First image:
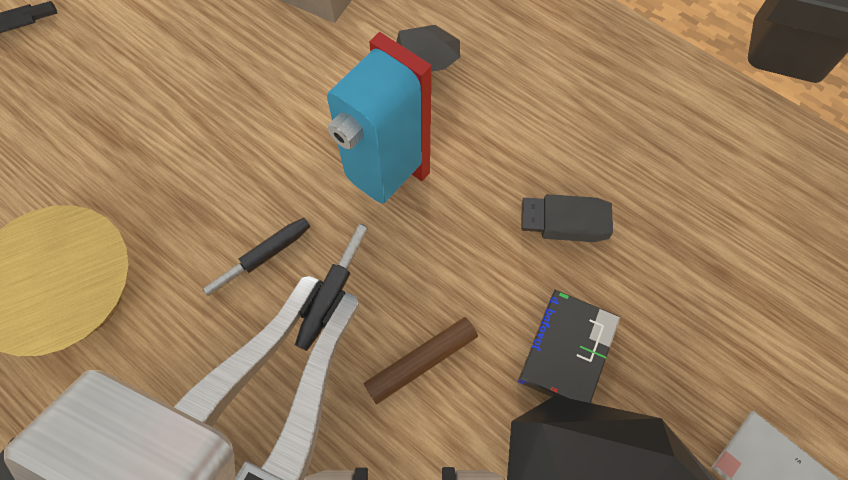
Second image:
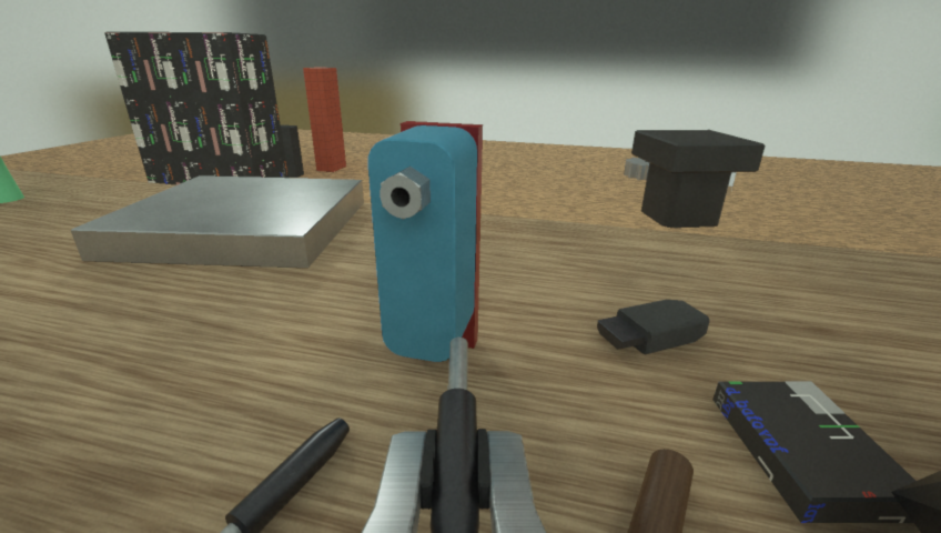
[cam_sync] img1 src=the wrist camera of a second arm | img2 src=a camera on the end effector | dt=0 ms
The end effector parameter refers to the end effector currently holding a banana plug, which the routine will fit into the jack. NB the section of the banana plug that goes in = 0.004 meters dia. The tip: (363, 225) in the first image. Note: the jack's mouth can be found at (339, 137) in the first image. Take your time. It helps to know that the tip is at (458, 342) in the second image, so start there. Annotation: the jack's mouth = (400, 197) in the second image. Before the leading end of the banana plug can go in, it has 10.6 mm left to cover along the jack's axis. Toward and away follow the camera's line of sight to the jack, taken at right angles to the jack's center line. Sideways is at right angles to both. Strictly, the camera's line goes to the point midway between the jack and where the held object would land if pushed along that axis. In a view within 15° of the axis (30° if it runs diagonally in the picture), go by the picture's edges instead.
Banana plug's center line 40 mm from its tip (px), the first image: (312, 324)
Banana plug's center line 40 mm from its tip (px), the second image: (455, 511)
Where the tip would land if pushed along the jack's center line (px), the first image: (382, 205)

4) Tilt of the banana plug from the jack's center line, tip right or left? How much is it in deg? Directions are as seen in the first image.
Left, 15°
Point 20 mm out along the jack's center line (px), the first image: (297, 178)

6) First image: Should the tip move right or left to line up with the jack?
Left
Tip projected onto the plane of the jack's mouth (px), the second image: (470, 318)

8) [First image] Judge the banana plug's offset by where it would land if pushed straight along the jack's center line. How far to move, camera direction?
20 mm toward the camera.

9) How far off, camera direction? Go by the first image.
20 mm too far from the camera.
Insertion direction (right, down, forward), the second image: [0.24, -0.41, 0.88]
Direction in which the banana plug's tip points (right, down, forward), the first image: [0.41, -0.86, 0.29]

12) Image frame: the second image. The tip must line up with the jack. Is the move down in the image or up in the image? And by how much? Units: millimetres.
Up, 30 mm

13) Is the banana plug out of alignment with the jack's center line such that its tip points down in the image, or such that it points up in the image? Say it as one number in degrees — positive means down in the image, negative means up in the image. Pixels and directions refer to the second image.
-5

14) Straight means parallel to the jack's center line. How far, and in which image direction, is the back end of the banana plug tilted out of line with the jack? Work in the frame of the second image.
14° to the right

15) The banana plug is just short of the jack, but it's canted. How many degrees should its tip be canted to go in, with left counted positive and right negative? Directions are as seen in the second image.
-14°
